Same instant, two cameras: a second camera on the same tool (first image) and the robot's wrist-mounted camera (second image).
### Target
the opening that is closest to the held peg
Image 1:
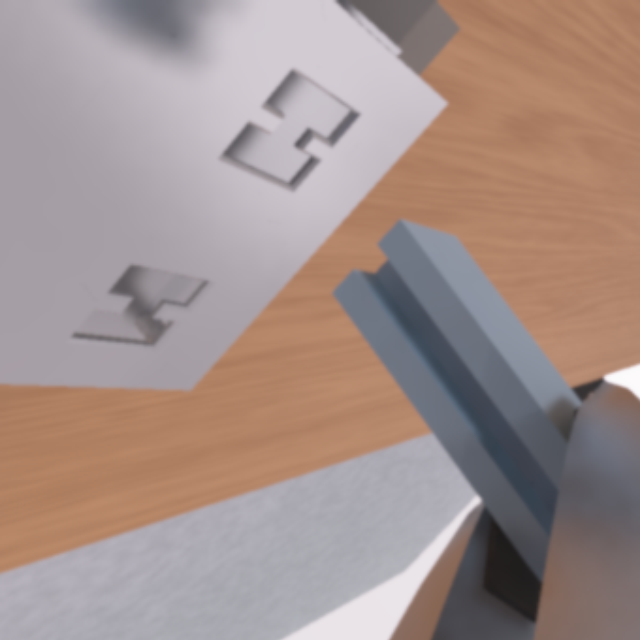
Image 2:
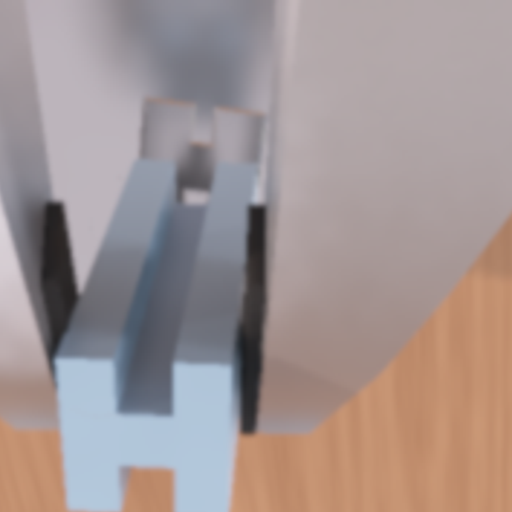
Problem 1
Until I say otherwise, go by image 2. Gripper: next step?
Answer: Swing the held peg's tail end 4 deg right, pivoting on its leading end. Roll it 6 deg clockwise, as seen from its tail end. Move the held peg 2.1 mm away from the camera. Then slide it straight in.
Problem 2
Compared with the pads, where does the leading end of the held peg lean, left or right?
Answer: Right
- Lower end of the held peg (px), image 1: (396, 263)
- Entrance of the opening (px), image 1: (293, 135)
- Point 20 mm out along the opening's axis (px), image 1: (366, 221)
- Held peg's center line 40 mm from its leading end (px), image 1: (545, 464)
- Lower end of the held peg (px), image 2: (196, 224)
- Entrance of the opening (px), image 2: (199, 170)
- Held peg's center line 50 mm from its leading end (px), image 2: (156, 393)
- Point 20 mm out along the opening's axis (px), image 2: (196, 215)
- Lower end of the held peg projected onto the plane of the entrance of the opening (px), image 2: (199, 155)
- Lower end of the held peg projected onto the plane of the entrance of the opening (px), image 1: (284, 131)
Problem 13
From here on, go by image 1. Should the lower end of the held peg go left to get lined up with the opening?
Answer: No
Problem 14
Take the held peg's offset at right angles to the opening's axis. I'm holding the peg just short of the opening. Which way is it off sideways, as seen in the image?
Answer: Left.
